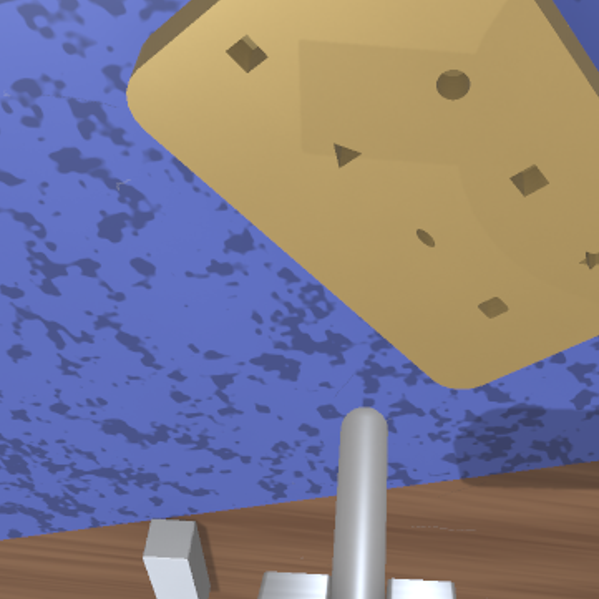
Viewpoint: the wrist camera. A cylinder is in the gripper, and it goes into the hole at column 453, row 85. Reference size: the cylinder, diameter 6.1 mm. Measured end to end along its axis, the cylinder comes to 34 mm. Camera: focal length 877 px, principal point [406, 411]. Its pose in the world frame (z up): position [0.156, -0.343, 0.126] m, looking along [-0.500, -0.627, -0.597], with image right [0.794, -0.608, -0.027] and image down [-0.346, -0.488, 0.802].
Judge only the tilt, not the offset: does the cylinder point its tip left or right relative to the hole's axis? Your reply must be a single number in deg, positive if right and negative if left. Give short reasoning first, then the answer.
Tip at [365, 411]
20 mm back along its center line: [359, 547]
If it were straight, that would be at [355, 547]
The difference has a component of 4.1 px right
At about 8.45 px/mm, that's 4.1 / 8.45 = 0.5 mm
Its back end leans asin(0.5 / 20) = 1° that way, so its tip points left
So: -1

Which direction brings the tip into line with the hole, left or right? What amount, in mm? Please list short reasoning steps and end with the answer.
Tip at [365, 411], hole at [453, 85]
Gap along the axis ≈ 81.4 mm
Pushed straight in, it lands at [389, 63]
Its miss has a component of 64.8 px left
Scale that way ≈ 5.29 px/mm
Offset = 64.8 / 5.29 = 12.2 mm
So: right, 12.2 mm

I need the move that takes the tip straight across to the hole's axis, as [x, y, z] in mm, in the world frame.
[7.1, -10.8, 0.0]

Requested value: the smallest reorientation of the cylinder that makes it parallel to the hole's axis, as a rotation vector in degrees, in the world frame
[-1, -1, 0]

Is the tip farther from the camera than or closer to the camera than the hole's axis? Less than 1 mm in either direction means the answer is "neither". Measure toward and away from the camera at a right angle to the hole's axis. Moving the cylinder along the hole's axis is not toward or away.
closer

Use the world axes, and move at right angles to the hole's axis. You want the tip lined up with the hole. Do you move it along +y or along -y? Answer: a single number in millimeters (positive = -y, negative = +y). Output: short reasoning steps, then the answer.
Move right ≈ 12.2 mm, along [0.79, -0.62, 0.00]
Move farther from the camera ≈ 4.1 mm, along [-0.62, -0.79, 0.00]
y: 12.2 × -0.62 + 4.1 × -0.79 = -10.8 mm
So: 10.8

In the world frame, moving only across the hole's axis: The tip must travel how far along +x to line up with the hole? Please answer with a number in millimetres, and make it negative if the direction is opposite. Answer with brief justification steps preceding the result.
Move right ≈ 12.2 mm, along [0.79, -0.62, 0.00]
Move farther from the camera ≈ 4.1 mm, along [-0.62, -0.79, 0.00]
x: 12.2 × 0.79 + 4.1 × -0.62 = 7.1 mm
So: 7.1

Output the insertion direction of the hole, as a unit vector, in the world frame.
[0.00, 0.00, -1.00]
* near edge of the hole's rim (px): [454, 69]
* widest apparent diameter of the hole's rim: 34 px
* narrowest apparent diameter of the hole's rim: 30 px
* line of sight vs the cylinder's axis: 53 degrees
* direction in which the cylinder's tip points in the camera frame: [0.00, -0.80, 0.60]
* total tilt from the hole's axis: 1 degree
